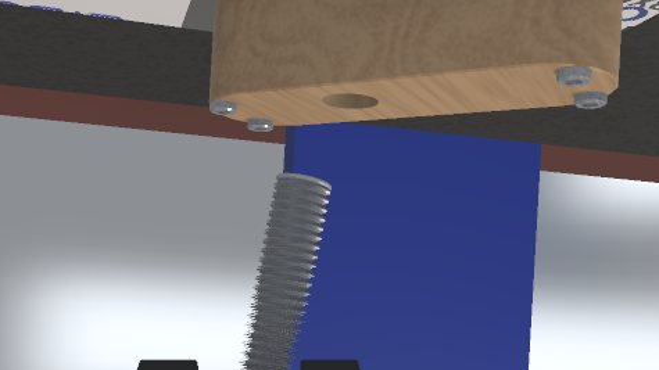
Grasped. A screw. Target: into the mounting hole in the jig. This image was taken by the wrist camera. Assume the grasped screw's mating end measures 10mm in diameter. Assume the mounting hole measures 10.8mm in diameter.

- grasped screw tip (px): (304,180)
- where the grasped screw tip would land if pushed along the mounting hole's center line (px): (310,71)
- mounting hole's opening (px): (350,101)
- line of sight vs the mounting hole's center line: 75 degrees
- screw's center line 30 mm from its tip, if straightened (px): (293,357)
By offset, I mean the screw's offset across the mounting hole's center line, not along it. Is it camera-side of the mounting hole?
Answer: Yes.
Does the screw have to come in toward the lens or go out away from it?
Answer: out
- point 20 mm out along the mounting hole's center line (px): (344,206)
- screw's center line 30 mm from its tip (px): (268,354)
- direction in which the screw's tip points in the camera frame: [0.20, -0.98, 0.04]
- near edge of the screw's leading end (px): (304,174)
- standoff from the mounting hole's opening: 18.6 mm
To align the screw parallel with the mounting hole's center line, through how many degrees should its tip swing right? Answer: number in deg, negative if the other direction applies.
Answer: -8
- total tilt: 8 degrees
